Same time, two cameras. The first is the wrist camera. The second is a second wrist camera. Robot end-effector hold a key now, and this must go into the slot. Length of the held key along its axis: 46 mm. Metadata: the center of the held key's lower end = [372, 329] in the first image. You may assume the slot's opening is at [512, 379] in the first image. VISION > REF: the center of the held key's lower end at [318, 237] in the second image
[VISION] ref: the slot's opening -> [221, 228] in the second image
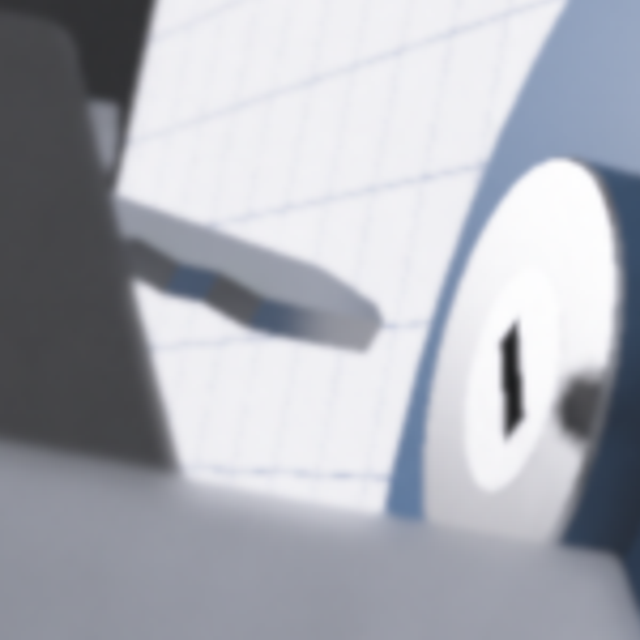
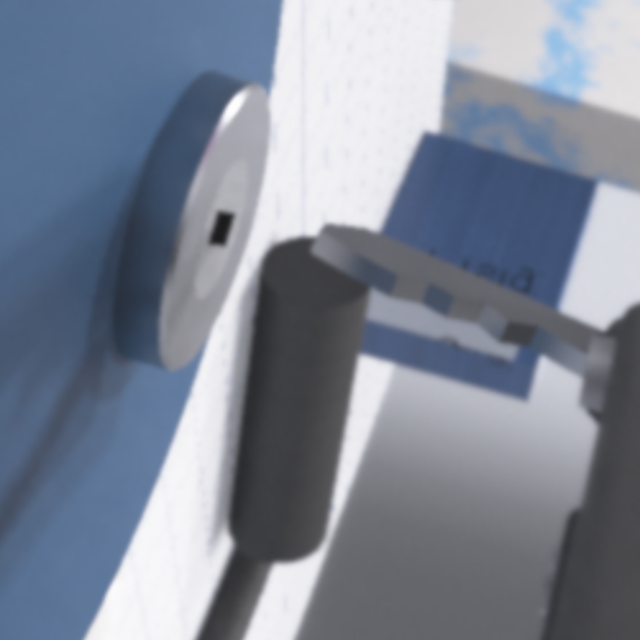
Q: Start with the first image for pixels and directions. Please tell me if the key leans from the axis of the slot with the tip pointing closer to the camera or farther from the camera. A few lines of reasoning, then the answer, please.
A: Tip at [372, 329]
10 mm back along its center line: [214, 274]
If it were straight, that would be at [204, 287]
The difference has a component of 4.7 px closer to the camera
At about 4.78 px/mm, that's 4.7 / 4.78 = 1.0 mm
Its rear end leans asin(1.0 / 10) = 6° that way, so its tip points farther from the camera
=> farther
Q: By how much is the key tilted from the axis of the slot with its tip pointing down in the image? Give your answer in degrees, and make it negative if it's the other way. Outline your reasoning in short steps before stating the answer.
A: Tip at [372, 329]
10 mm back along its center line: [214, 274]
If it were straight, that would be at [204, 287]
The difference has a component of 15.2 px up in the image
At about 18.08 px/mm, that's 15.2 / 18.08 = 0.8 mm
Its rear end leans asin(0.8 / 10) = 5° that way, so its tip points down in the image
=> 5
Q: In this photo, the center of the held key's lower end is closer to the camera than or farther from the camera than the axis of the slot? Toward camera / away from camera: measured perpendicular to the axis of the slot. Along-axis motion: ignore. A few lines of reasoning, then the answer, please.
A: The first image: tip at [372, 329], slot at [512, 379]
The second image: tip at [318, 237], slot at [221, 228]
Let g be the gap along the axis, d the offset away from the first image's camera, and s the offset downward in the first image
s ≈ -0.8 mm
In the first image it looks 8.1 mm out along the axis: 0.93 g + 0.36 d = 8.1
In the second image it looks -1.6 mm across the axis (down is positive): -0.8 d - 0.6 s = -1.6
Solving: g = 7.7 mm, d = 2.6 mm
=> farther
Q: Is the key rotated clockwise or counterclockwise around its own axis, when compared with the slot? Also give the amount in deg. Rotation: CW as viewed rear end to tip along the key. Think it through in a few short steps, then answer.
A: Across its tip, its midline runs from [363, 345] to [381, 313]
Matched to the slot, that would run from [362, 339] to [382, 318]
So it's rolled about 24° counterclockwise
=> counterclockwise, 24°
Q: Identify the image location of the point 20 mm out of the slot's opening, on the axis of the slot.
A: [173, 294]
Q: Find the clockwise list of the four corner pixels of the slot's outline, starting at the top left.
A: [521, 310], [527, 419], [503, 448], [498, 340]
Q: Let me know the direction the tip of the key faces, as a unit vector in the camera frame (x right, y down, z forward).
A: [0.91, 0.34, 0.23]
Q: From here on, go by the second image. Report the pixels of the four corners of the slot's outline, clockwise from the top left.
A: [217, 209], [235, 213], [225, 246], [206, 244]
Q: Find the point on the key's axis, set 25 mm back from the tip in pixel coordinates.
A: [582, 350]
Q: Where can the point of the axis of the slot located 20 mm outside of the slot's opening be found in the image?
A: [448, 293]
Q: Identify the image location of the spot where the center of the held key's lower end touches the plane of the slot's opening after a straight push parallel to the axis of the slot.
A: [232, 212]
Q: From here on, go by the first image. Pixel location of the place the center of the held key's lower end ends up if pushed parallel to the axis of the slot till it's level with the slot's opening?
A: [499, 360]
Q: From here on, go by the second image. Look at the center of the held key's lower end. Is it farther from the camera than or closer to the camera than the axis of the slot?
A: farther
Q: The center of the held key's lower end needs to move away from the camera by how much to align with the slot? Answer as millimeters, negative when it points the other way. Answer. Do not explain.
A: -2.2
